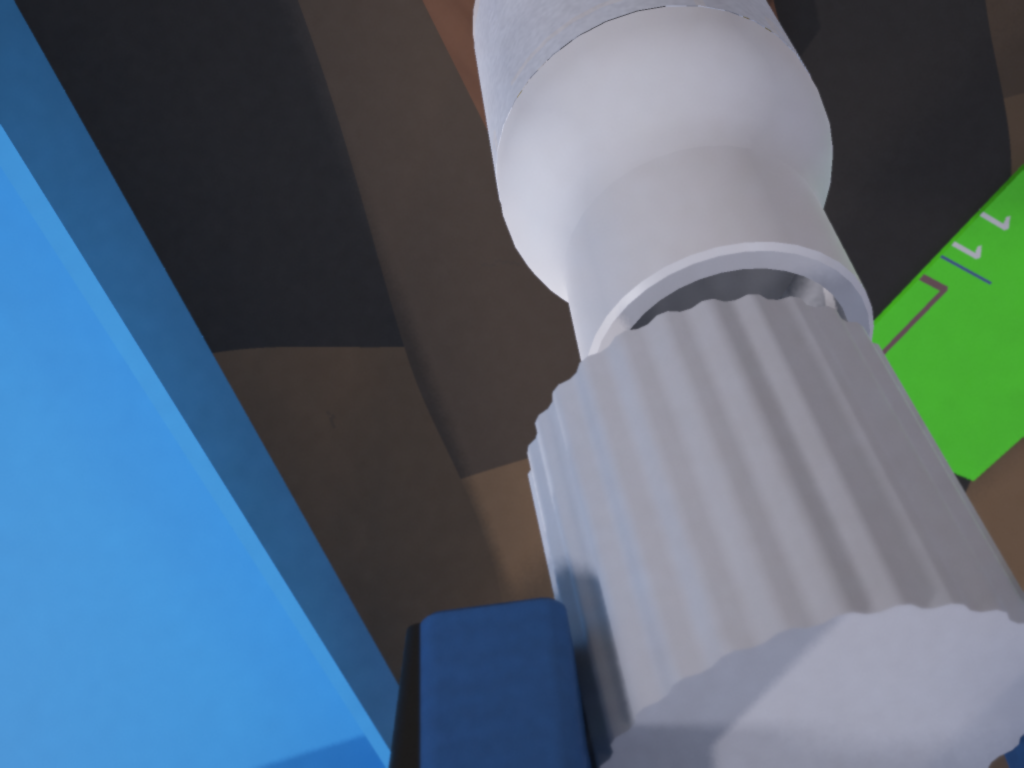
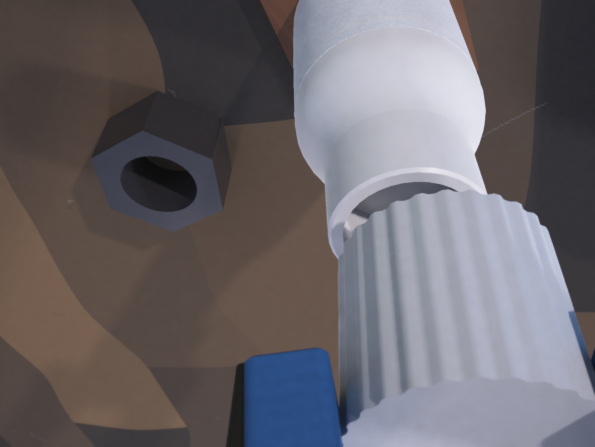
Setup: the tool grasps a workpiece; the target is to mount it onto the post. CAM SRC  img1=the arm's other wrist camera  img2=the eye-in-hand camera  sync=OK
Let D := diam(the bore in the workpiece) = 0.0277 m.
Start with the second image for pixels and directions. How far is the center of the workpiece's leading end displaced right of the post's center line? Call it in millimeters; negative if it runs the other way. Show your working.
Leading end at (443, 267), post at (410, 232)
Gap along the axis ≈ 8.2 mm
Pushed straight on, it lands at (434, 228)
Its miss has a component of 24.4 px right
Scale that way ≈ 6.34 px/mm
Offset = 24.4 / 6.34 = 3.8 mm
Final answer: 3.8

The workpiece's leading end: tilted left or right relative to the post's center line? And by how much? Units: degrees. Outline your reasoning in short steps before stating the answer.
Leading end at (443, 267)
20 mm back along its center line: (462, 385)
If it were straight, that would be at (469, 384)
The difference has a component of 7.7 px left
At about 7.92 px/mm, that's 7.7 / 7.92 = 1.0 mm
Its rear end leans asin(1.0 / 20) = 3° that way, so its leading end points right
Final answer: 3° right
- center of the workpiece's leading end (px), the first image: (710, 439)
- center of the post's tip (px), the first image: (731, 362)
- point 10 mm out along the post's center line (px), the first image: (760, 443)
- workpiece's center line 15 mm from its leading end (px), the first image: (765, 582)
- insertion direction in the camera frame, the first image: [-0.11, -0.69, 0.71]
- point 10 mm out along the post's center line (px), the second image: (419, 280)
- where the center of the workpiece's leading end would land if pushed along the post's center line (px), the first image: (689, 373)
